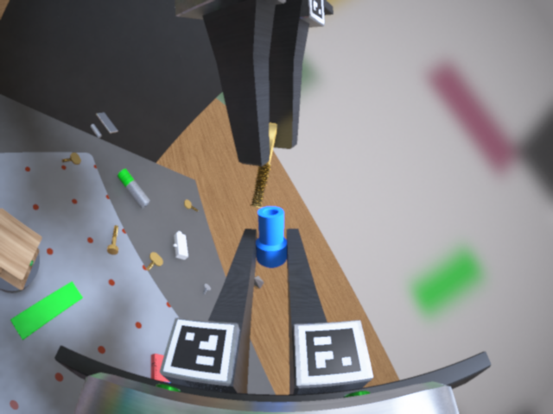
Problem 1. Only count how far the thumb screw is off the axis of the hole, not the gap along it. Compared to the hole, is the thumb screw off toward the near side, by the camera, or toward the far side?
Toward the near side, 2.8 mm.
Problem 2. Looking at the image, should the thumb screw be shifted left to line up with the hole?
No
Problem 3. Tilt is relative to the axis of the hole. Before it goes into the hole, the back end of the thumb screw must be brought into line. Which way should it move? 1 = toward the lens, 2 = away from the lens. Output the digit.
1
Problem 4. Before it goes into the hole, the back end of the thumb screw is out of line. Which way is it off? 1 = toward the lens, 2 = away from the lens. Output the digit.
2
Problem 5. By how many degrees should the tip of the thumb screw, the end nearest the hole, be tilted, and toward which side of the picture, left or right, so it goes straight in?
13° to the right
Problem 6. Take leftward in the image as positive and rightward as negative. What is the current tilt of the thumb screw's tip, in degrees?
13°
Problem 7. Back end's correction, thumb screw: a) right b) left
b
